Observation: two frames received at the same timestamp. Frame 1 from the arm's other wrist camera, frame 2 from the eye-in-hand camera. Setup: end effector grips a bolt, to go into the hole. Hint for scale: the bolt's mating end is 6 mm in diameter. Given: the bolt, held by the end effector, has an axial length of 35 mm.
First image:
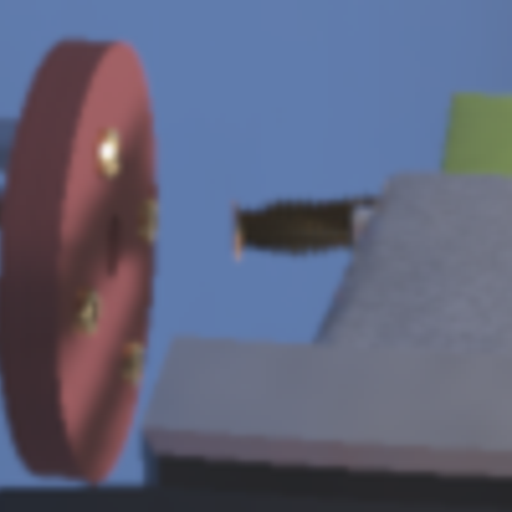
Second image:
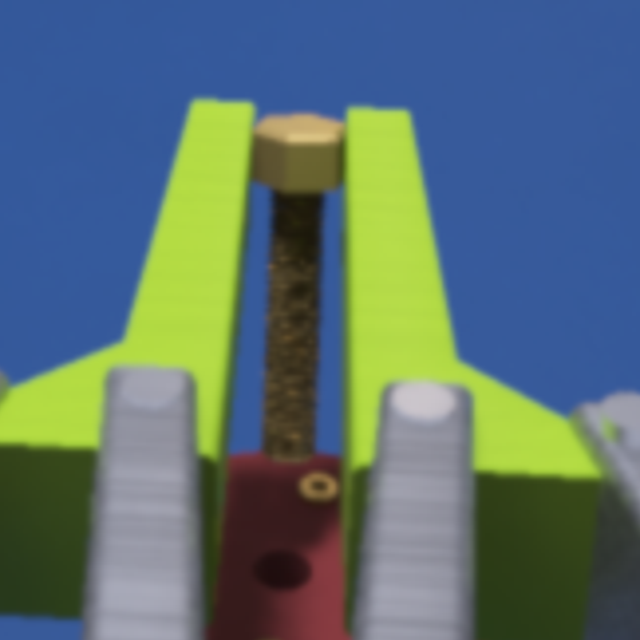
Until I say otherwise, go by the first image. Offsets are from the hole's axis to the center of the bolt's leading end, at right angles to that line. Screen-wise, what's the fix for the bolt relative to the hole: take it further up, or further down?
Take it further down on the screen.
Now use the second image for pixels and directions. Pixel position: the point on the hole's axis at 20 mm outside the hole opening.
x=290, y=401
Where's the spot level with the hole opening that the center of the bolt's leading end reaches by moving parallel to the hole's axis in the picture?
x=284, y=538
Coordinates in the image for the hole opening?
x=282, y=570
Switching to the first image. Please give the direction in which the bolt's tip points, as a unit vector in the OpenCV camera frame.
[-0.99, 0.03, -0.16]
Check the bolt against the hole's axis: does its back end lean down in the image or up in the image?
up
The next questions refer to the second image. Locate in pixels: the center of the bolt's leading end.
x=288, y=451
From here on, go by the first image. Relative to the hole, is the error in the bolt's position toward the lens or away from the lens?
Away from the lens
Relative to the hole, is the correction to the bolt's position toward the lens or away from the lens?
Toward the lens
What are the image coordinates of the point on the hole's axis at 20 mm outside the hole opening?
x=324, y=261
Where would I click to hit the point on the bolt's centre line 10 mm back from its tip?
x=337, y=225
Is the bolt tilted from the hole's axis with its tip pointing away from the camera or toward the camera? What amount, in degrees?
toward, 10.7 degrees
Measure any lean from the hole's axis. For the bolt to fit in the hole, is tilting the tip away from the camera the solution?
Yes
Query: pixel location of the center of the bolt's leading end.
x=233, y=230
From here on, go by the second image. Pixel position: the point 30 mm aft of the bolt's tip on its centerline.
x=299, y=167
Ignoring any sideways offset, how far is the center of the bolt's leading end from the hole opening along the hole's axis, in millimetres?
11 mm
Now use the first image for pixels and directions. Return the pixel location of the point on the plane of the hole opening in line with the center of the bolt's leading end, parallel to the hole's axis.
x=125, y=222
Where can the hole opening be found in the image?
x=113, y=247
